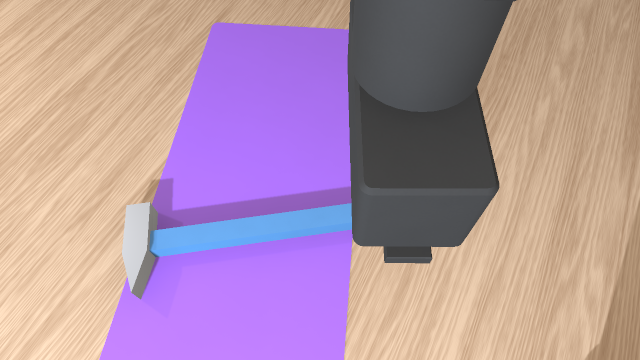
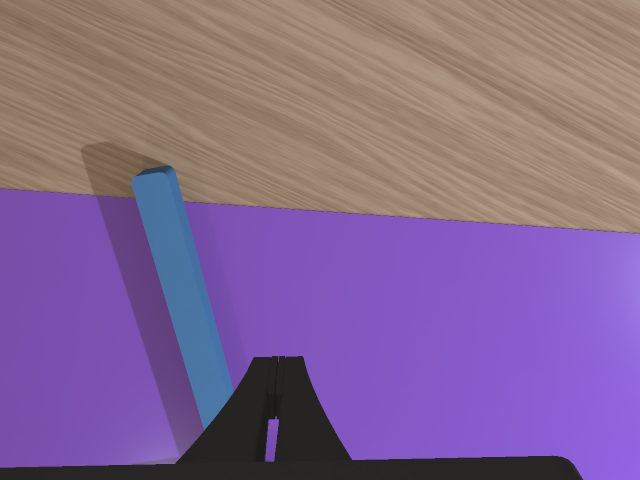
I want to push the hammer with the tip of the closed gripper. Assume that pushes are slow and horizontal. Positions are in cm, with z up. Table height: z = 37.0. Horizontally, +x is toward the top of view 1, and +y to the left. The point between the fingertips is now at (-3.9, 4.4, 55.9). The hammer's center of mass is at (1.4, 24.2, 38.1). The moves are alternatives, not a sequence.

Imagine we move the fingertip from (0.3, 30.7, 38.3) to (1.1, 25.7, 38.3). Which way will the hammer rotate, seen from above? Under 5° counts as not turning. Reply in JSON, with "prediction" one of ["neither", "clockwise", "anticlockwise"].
{"prediction": "neither"}

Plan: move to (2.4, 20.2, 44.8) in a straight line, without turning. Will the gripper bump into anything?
No.

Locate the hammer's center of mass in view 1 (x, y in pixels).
(157, 239)

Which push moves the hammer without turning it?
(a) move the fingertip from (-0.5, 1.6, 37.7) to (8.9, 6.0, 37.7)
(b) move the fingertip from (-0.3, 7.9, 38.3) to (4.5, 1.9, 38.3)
(b)
